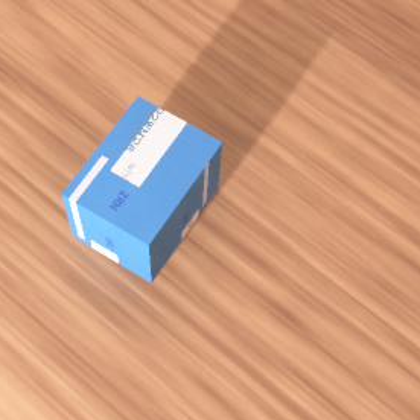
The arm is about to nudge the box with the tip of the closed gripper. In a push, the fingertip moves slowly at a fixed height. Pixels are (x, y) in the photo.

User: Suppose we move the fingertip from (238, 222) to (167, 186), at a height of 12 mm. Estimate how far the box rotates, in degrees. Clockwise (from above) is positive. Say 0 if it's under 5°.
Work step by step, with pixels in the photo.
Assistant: In the photo, it goes mostly left.
The center of mass is at (145, 191). Projected to the push's height, it's at (145, 201).
The push's line passes above the center of mass.
Pushing left, above the center of mass, turns it counterclockwise.
Answer: -26
